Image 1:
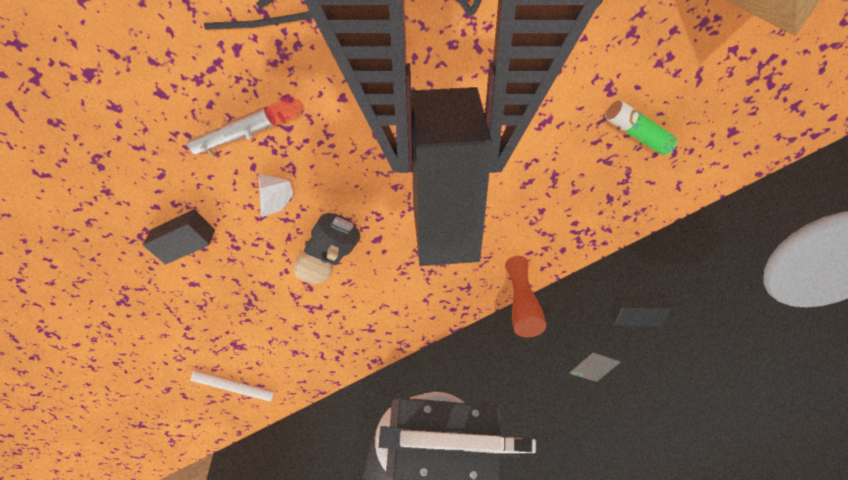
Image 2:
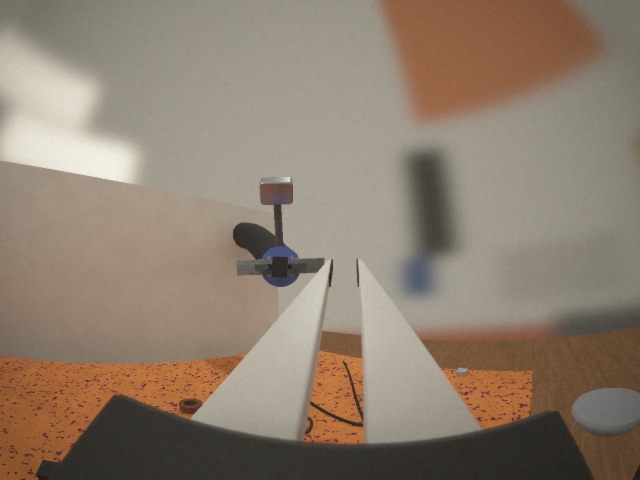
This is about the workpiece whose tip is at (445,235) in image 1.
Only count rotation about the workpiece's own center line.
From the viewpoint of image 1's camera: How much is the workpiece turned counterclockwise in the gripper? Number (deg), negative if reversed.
5
